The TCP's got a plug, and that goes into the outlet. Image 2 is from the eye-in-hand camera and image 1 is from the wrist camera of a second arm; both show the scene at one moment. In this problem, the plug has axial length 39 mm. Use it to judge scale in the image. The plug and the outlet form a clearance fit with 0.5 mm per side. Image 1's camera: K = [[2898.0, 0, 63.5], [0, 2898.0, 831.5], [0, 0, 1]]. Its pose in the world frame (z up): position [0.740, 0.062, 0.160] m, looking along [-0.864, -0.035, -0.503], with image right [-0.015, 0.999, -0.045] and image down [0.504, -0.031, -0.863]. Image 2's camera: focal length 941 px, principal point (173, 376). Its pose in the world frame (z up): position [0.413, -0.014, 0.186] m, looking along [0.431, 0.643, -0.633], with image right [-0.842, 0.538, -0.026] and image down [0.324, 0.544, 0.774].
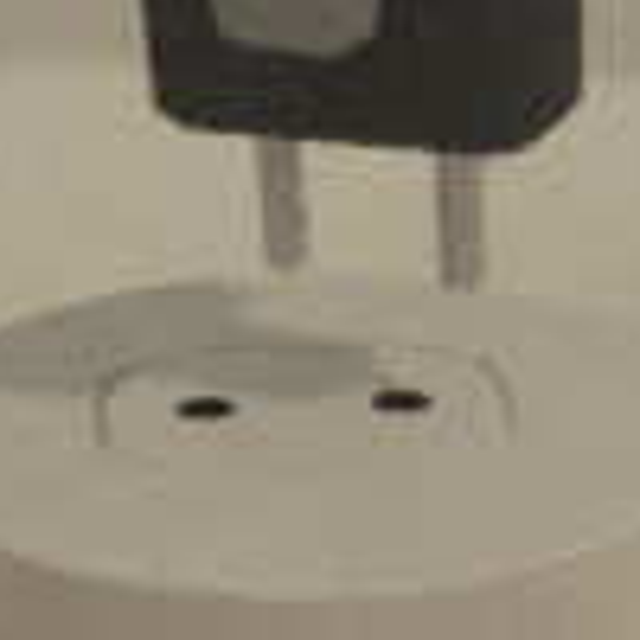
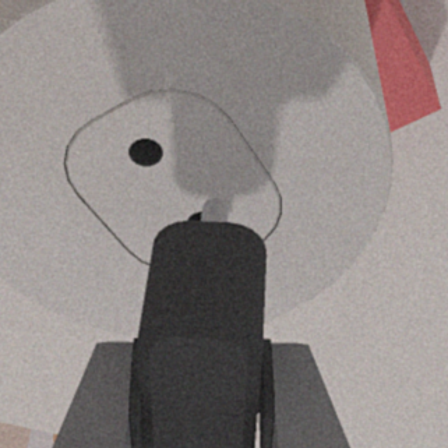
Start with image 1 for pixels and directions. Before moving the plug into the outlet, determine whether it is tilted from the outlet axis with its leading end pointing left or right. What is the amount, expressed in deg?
4° right

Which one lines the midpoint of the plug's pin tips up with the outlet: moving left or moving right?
left

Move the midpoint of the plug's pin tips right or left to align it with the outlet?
left

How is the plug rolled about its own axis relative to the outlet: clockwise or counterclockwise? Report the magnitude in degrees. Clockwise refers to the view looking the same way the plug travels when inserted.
32° clockwise

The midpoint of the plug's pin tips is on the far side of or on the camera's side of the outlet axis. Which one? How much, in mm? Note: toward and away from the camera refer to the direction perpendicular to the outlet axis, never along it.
4.5 mm to the far side

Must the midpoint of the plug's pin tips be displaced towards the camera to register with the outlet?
yes
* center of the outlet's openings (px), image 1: (303, 405)
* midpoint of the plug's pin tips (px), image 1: (374, 274)
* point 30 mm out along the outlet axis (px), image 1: (302, 100)
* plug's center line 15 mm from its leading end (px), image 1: (364, 123)
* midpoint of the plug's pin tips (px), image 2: (214, 250)
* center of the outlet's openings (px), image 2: (175, 189)
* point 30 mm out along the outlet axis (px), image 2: (170, 311)
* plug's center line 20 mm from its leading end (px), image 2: (206, 331)
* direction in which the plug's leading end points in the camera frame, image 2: [0.09, -0.74, 0.66]
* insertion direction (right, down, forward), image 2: [0.03, -0.77, 0.63]
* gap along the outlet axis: 11.6 mm
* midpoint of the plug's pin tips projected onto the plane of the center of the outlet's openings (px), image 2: (214, 206)
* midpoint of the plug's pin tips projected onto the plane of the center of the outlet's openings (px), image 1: (373, 387)

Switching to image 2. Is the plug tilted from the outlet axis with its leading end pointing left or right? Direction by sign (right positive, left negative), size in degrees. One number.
4

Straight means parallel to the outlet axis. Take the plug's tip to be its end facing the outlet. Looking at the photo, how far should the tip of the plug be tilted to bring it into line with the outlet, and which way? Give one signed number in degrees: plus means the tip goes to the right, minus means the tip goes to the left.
-4°
